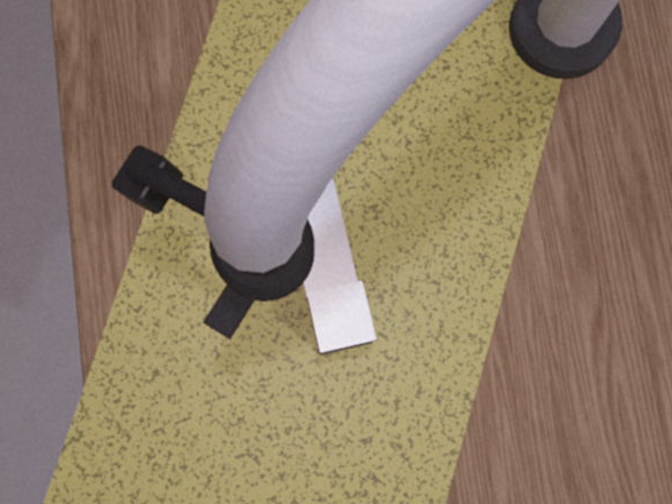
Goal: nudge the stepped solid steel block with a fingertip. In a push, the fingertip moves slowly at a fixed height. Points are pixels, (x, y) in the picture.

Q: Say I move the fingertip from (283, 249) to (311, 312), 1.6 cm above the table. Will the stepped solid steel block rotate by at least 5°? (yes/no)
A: yes
